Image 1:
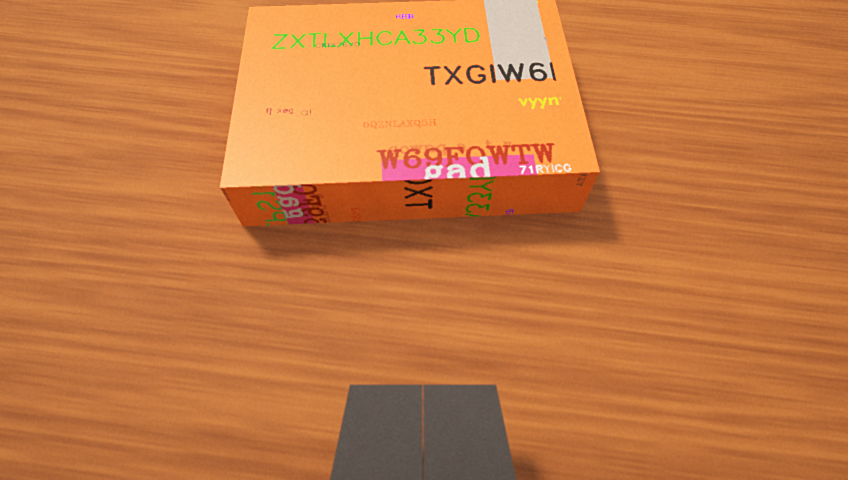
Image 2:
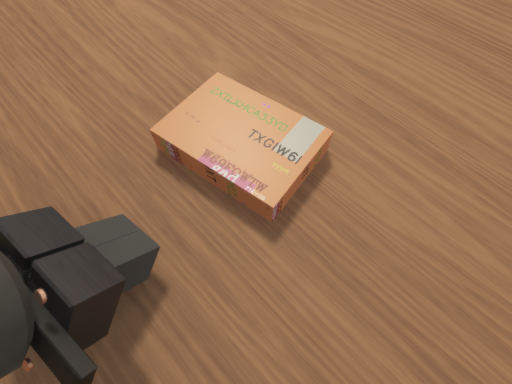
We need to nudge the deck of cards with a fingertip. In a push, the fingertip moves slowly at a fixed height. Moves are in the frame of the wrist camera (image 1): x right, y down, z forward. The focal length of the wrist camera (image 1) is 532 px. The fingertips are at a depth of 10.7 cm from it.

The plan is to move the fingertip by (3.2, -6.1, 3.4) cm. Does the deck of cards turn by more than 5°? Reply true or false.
true

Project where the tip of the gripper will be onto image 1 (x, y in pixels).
(543, 151)

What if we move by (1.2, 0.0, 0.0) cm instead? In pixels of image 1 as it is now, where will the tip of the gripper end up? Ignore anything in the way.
(483, 426)

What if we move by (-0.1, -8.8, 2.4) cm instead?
(417, 37)
